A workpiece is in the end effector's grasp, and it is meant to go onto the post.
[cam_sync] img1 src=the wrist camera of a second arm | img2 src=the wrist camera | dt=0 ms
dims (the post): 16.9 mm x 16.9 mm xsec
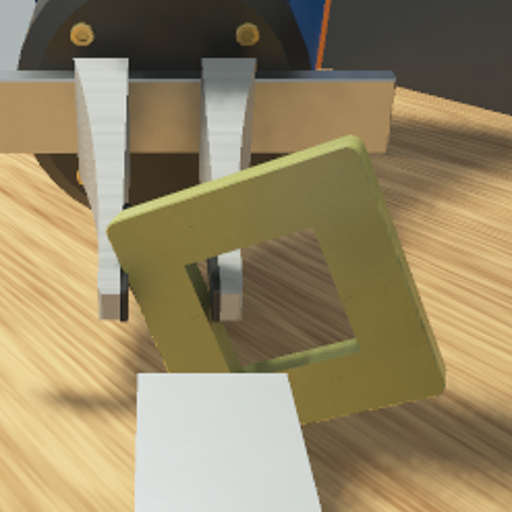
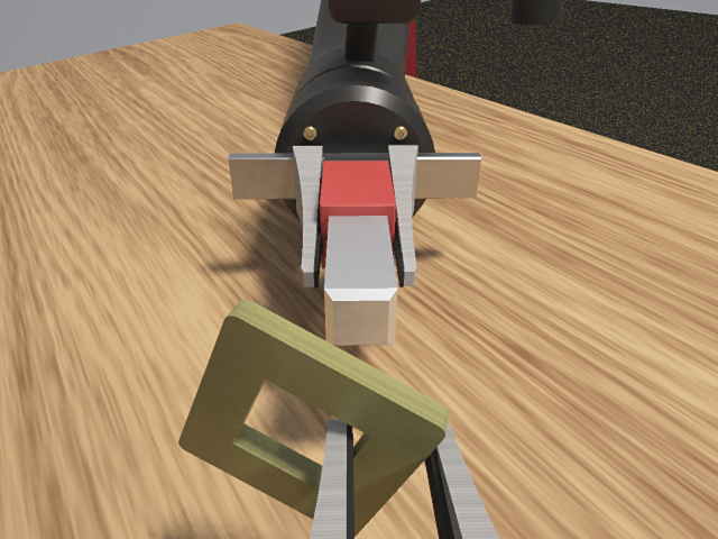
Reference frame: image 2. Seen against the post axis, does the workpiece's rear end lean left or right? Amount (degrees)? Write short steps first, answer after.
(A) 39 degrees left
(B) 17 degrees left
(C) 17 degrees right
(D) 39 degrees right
Leading end at x=307, y=419
10 mm back along its center line: x=286, y=462
If it were straight, that would be at x=303, y=464
The difference has a component of 16.8 px left
At about 5.89 px/mm, that's 16.8 / 5.89 = 2.9 mm
Its rear end leans asin(2.9 / 10) = 17° that way, so its leading end points right
So: B
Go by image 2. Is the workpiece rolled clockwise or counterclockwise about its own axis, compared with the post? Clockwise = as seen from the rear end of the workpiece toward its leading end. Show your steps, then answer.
Across its leading end, its midline runs from x=212, y=368 to x=400, y=469
Matched to the post, that would run from x=210, y=397 to x=412, y=442
So it's rolled about 24° clockwise
So: clockwise
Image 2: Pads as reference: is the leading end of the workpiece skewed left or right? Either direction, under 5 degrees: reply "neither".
right
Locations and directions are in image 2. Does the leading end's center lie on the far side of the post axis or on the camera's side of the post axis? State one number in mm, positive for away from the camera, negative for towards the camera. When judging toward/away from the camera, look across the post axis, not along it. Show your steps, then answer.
Image 2: leading end at x=307, y=419, post at x=360, y=323
Image 1: leading end at x=271, y=308, post at x=209, y=426
Let g be the gap along the axis, d the offset away from image 2's camera, and s the offset to the right in image 2
s ≈ -10.8 mm
In image 2 it looks 17.4 mm out along the axis: 0.61 g + 0.79 d + 0.06 s = 17.4
In image 1 it looks 16.2 mm out along the axis: 0.55 g - 0.84 d + 0.06 s = 16.2
Solving: g = 30.1 mm, d = -0.4 mm
So: -0.4
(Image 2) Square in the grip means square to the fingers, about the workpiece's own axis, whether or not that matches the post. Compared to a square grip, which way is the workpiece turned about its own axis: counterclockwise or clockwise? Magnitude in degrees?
clockwise, 24 degrees
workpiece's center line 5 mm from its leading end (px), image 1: x=277, y=294
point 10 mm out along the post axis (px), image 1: x=205, y=383
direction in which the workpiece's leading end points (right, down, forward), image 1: [-0.29, 0.38, -0.88]
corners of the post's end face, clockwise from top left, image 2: x=332, y=300, x=389, y=300, x=387, y=344, x=334, y=344
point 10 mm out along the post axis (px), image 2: x=362, y=351
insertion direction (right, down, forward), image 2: [-0.02, -0.53, 0.85]
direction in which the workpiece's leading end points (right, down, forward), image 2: [0.27, -0.51, 0.82]
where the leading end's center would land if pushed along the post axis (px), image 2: x=315, y=320
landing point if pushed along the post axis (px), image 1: x=300, y=420
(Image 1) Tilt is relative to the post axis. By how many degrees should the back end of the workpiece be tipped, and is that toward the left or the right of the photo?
16°, toward the left.
